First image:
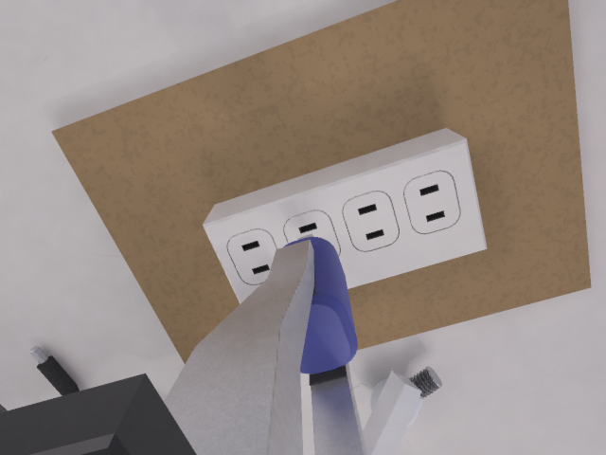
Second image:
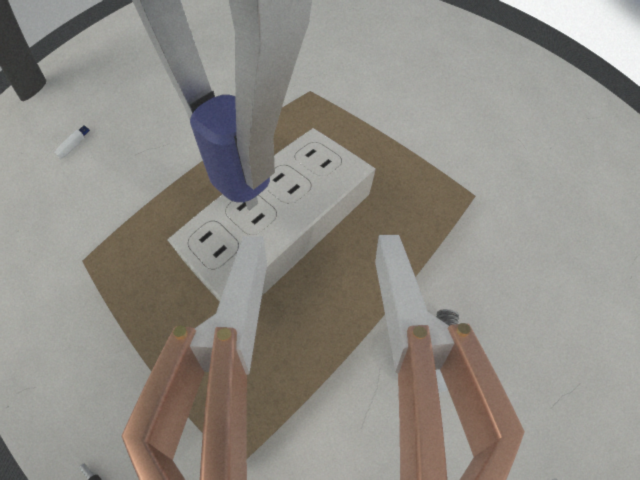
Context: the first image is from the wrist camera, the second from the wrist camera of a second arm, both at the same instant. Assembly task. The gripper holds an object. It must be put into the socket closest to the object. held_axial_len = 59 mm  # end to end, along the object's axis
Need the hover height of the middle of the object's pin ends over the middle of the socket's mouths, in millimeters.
11

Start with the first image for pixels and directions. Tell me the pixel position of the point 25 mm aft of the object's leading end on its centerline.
(311, 280)

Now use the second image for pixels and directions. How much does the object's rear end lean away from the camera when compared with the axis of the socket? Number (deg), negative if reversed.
-1.0

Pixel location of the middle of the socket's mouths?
(250, 212)

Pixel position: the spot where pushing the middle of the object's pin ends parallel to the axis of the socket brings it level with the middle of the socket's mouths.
(248, 211)

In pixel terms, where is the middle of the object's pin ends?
(245, 199)

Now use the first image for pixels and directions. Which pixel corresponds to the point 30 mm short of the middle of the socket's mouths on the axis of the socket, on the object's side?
(313, 273)

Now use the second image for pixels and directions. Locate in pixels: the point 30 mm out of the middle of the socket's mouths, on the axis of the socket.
(241, 177)

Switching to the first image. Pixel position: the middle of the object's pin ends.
(310, 249)

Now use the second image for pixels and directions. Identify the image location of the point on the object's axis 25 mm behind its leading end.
(237, 168)

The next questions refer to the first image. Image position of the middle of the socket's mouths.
(312, 240)

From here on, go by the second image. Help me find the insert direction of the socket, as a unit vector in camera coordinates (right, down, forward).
[-0.03, 0.48, 0.88]

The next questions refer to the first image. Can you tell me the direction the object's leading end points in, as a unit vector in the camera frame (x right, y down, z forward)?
[0.00, -0.41, 0.91]

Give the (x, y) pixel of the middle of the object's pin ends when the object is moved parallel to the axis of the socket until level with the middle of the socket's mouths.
(310, 238)

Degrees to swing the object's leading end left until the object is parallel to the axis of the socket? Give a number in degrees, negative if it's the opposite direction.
-0.4
